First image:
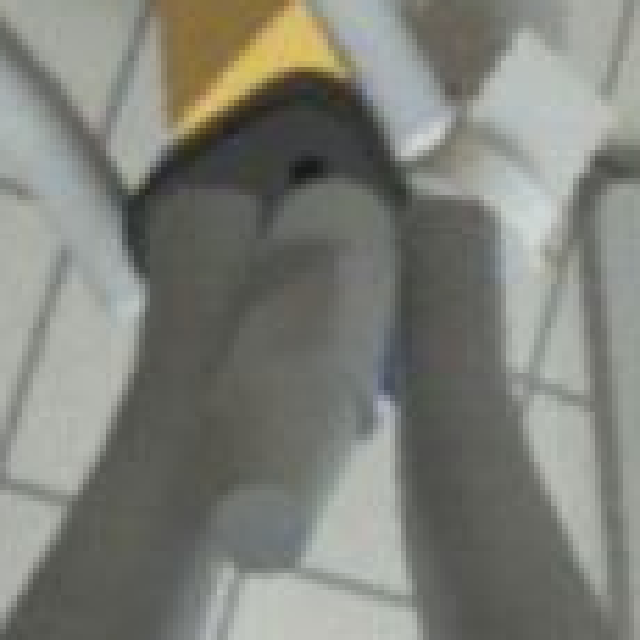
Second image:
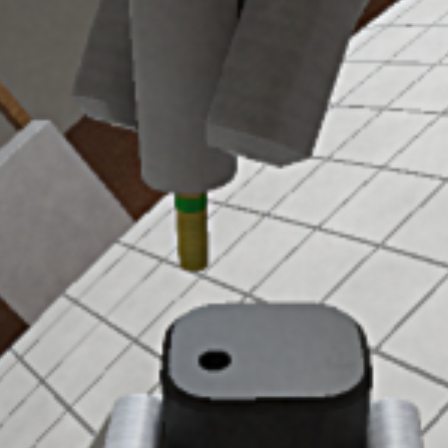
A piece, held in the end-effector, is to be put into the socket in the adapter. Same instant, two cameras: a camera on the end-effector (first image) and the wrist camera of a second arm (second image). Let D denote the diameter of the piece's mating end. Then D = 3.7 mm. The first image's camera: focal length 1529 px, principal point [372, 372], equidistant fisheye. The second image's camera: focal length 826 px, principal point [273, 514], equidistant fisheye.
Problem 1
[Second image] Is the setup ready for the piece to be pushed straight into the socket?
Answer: Not yet. Swing the piece's rear end 3° to the far side, pivoting on its tip. Move the piece 2.0 mm right and 2.9 mm to the near side. Then push it straight in.
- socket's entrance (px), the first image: [308, 175]
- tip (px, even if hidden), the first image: [340, 215]
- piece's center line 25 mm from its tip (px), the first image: [325, 273]
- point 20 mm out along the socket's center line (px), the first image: [301, 219]
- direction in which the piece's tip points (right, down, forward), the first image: [0.02, -0.28, 0.96]
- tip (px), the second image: [193, 264]
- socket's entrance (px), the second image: [214, 360]
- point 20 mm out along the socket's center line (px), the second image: [209, 225]
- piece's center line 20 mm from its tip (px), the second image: [187, 116]
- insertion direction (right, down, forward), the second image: [-0.01, 0.65, 0.76]
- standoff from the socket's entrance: 13.1 mm
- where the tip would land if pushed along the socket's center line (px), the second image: [198, 347]
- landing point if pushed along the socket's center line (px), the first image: [341, 187]
